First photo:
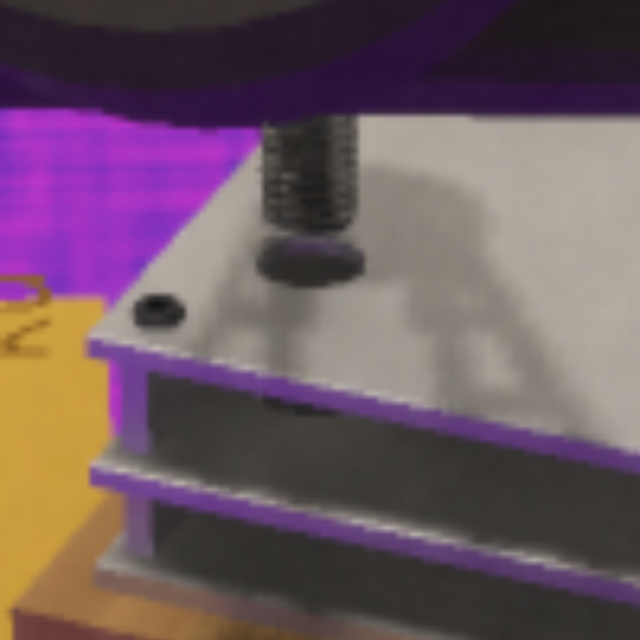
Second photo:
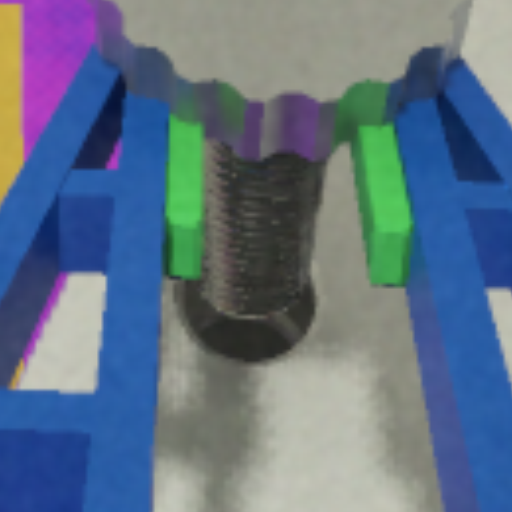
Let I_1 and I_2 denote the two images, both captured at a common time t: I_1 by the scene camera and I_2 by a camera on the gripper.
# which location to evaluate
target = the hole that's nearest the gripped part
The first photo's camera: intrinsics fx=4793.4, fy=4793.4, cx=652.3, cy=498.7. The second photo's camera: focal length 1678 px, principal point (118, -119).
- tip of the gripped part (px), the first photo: (309, 218)
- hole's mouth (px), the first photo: (311, 256)
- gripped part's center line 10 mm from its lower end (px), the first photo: (309, 131)
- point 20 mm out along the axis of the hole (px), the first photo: (310, 81)
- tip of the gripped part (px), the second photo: (249, 265)
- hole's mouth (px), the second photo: (249, 293)
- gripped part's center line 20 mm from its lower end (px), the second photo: (261, 144)
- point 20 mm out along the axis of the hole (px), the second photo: (261, 179)
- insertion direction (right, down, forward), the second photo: [0.02, 0.62, 0.79]
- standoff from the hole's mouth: 4.1 mm
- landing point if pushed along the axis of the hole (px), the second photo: (247, 287)
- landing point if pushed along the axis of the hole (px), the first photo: (310, 254)
